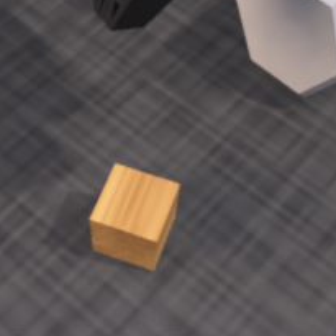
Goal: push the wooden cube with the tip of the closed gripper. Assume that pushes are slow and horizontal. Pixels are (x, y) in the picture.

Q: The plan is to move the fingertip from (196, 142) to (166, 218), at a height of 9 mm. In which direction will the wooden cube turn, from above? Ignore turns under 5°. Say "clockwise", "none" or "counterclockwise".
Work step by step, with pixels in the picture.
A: In the picture, it goes mostly down.
The center of mass is at (135, 218).
The push's line passes right of the center of mass.
Pushing down, right of the center of mass, turns it clockwise.
Answer: clockwise
